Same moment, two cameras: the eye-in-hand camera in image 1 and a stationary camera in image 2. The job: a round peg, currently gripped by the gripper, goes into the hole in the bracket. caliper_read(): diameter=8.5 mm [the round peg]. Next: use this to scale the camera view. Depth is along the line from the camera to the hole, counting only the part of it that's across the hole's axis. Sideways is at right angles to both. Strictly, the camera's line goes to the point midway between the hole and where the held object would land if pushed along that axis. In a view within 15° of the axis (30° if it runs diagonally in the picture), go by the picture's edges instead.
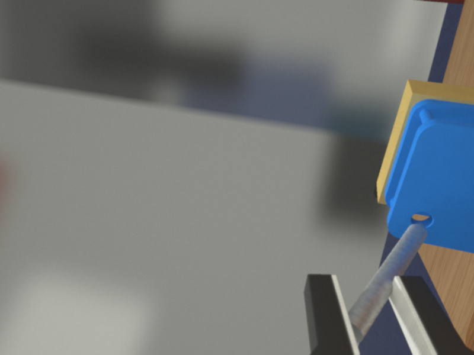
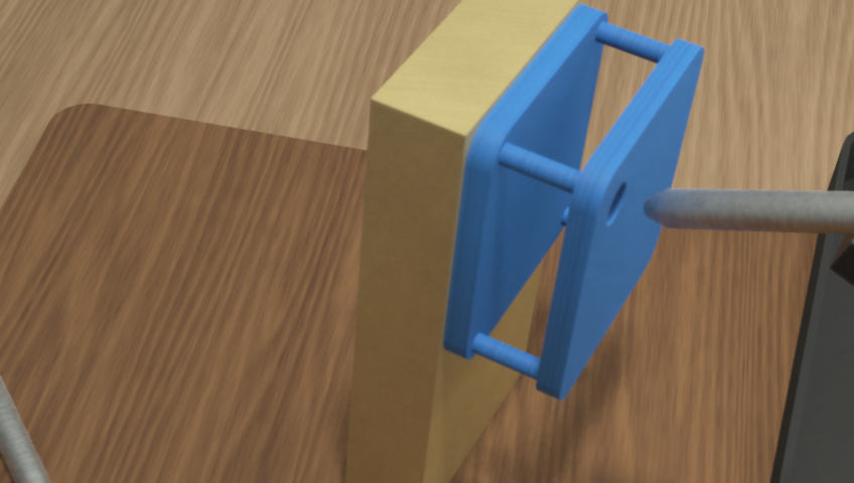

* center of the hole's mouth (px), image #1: [421, 220]
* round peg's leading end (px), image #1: [421, 226]
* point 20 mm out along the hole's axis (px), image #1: [427, 247]
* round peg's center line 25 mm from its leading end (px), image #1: [402, 255]
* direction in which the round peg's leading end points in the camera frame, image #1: [0.64, -0.40, 0.66]
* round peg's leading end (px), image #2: [647, 207]
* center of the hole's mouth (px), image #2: [616, 203]
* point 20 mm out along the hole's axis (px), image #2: [703, 238]
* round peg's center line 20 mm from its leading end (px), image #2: [736, 210]
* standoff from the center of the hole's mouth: 7 mm
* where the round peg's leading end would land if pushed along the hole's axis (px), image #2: [619, 196]
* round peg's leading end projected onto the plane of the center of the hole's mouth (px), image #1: [419, 218]

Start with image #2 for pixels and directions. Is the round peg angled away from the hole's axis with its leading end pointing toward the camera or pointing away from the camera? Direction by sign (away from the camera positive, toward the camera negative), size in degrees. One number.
17

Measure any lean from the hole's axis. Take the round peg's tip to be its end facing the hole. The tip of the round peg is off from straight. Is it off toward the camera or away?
away

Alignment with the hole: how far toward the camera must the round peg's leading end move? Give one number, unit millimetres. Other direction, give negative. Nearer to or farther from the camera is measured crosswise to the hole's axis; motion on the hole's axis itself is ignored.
0

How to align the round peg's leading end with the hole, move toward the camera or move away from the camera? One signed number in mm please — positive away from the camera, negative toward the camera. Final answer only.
0

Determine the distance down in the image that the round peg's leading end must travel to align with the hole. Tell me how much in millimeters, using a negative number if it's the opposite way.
2

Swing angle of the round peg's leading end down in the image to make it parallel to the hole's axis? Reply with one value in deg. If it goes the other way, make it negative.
-18

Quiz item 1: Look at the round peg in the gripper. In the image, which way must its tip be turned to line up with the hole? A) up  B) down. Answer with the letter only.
A
